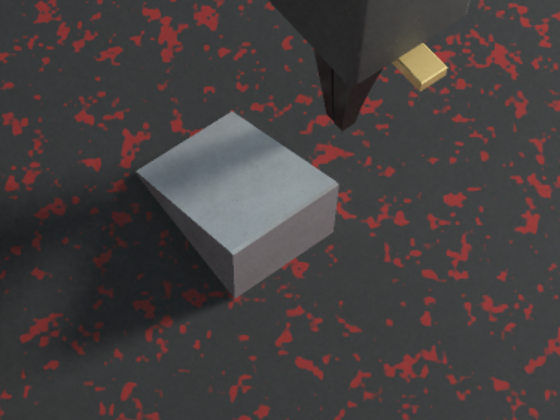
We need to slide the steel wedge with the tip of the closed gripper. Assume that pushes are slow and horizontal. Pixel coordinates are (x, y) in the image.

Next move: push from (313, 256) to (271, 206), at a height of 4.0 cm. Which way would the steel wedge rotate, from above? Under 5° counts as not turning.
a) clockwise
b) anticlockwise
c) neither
c
